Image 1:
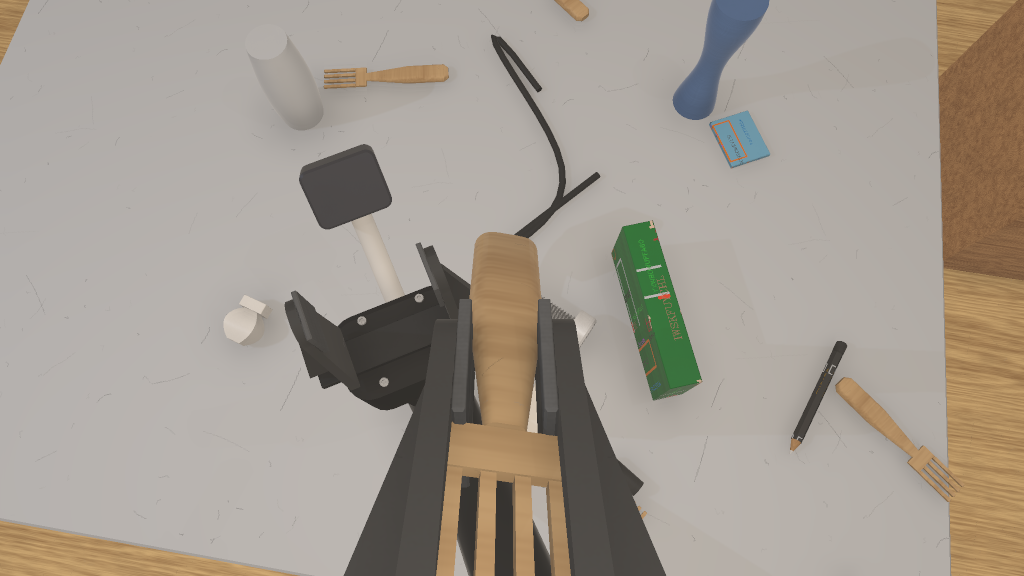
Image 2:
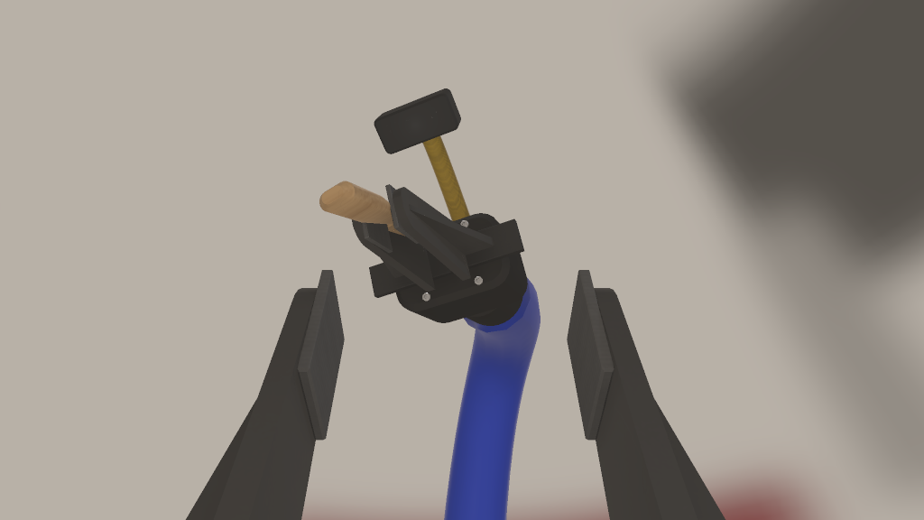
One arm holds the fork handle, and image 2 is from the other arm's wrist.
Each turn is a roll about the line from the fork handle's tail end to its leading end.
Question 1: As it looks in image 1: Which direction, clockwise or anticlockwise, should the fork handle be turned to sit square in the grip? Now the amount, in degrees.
11° anticlockwise

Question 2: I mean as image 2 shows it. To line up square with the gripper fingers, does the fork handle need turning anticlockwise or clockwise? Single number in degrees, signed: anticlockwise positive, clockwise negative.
-11
